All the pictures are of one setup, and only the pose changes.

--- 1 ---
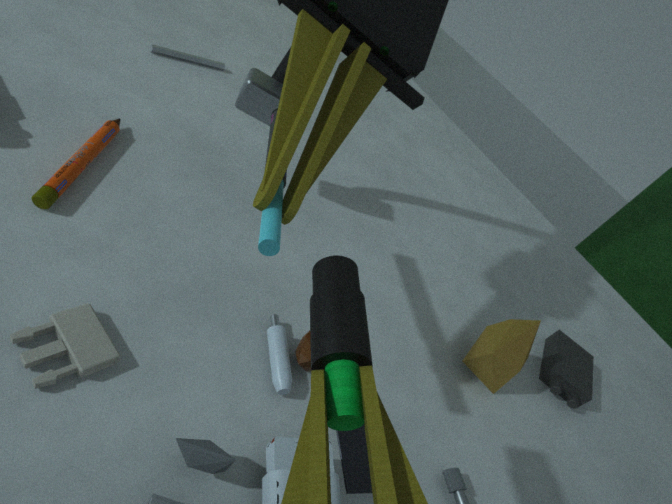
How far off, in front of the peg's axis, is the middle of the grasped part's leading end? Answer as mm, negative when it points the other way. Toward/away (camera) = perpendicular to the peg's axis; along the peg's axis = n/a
2.7

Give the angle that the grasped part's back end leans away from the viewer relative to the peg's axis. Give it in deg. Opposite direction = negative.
8
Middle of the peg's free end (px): (269, 247)
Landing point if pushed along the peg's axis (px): (332, 243)

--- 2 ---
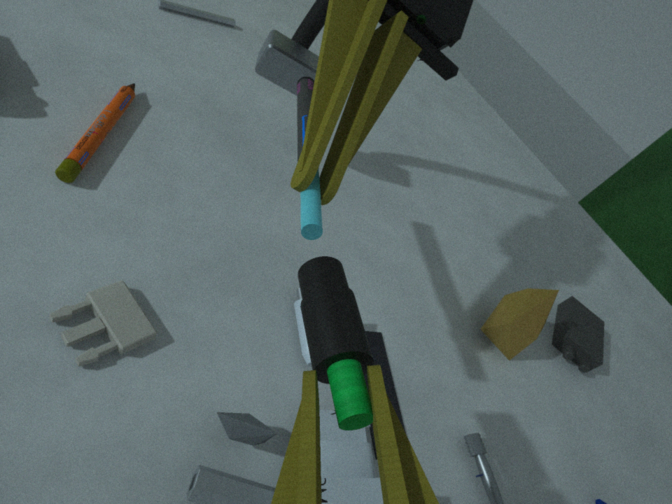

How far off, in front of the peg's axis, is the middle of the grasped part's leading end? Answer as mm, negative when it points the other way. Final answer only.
-1.6

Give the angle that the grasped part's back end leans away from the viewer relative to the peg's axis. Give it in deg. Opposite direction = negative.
2
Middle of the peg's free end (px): (311, 232)
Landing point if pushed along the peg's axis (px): (318, 234)

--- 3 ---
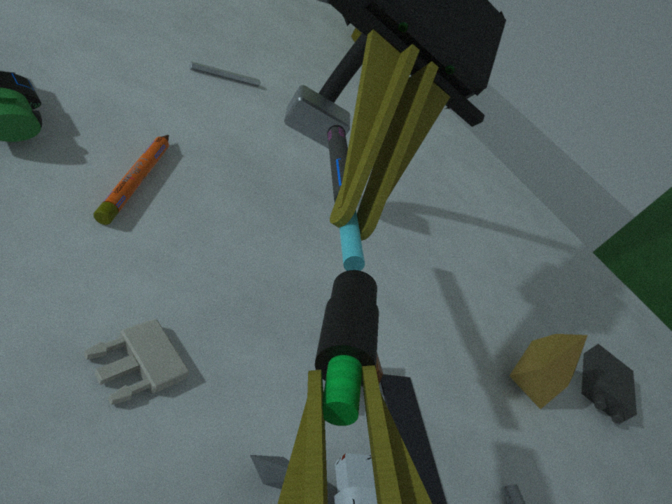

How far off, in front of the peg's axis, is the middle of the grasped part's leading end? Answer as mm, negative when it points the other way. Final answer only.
-2.0

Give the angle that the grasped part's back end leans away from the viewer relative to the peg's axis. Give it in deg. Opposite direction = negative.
-5
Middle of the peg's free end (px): (354, 264)
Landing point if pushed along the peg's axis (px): (352, 268)

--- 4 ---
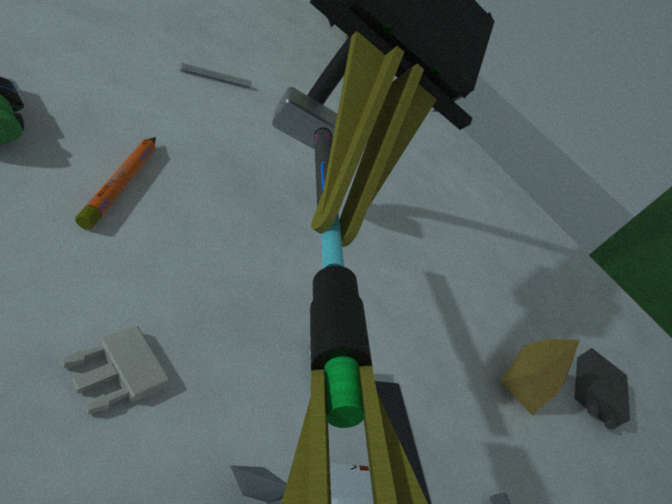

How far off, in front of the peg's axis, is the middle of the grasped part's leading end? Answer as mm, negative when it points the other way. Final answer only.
0.0

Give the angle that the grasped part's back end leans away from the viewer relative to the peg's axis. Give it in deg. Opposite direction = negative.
0
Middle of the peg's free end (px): (333, 271)
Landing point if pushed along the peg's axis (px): (333, 271)

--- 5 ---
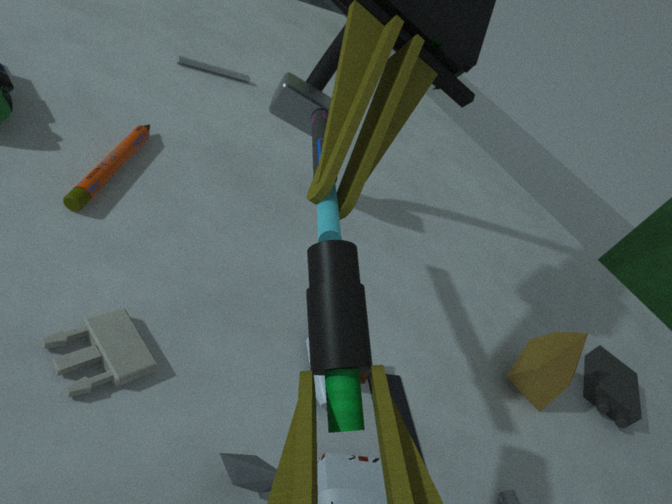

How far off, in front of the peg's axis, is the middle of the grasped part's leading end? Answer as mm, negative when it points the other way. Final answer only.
5.2

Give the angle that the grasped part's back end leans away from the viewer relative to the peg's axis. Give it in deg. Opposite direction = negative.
34
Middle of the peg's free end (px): (330, 240)
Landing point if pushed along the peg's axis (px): (330, 228)

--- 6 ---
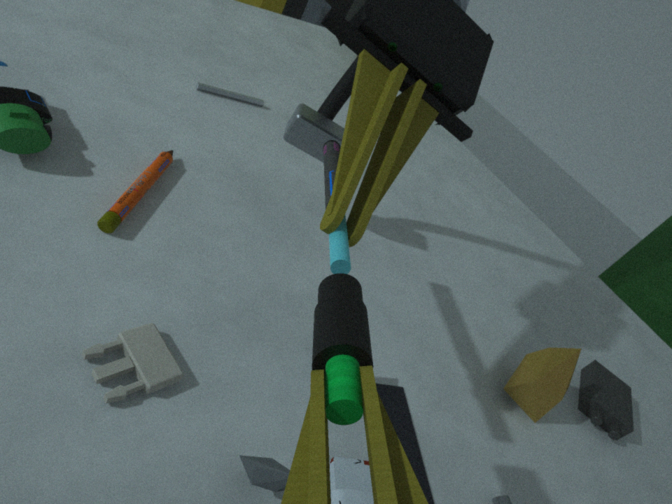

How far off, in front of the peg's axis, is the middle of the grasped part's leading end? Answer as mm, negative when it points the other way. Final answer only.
1.4

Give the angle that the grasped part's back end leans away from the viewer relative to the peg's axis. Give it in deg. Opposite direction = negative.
-3
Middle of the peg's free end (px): (340, 267)
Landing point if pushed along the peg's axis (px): (338, 265)

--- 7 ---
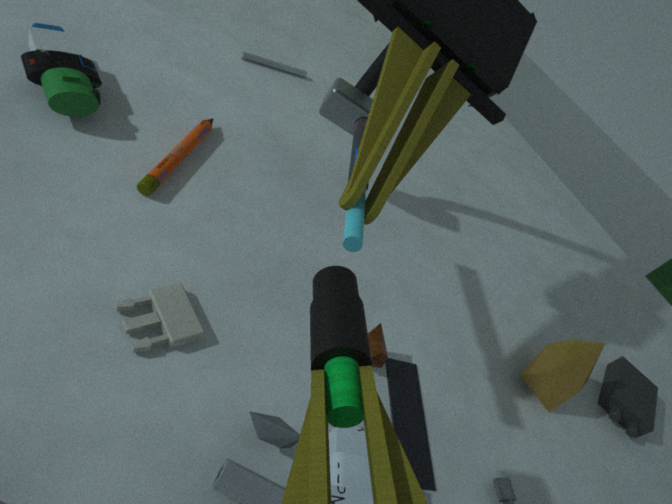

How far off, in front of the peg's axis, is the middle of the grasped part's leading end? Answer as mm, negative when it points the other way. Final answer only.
2.9

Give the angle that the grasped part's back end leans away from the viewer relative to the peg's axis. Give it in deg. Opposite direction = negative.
-1
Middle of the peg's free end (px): (352, 244)
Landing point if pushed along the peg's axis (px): (340, 237)

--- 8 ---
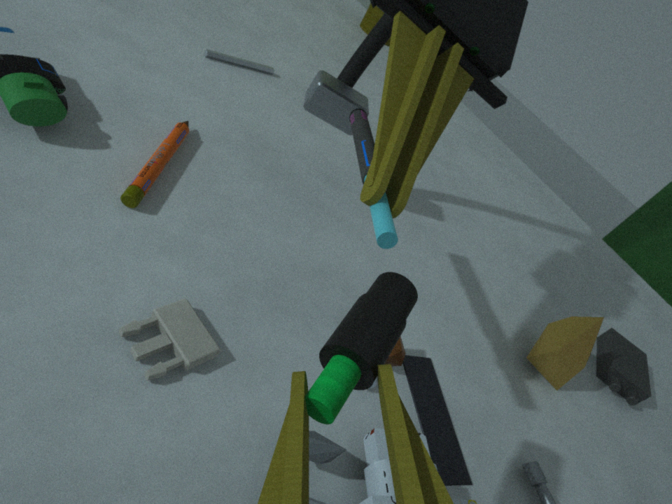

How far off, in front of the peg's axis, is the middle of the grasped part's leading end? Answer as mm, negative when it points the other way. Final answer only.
-4.0
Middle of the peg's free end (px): (387, 240)
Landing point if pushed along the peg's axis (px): (386, 248)
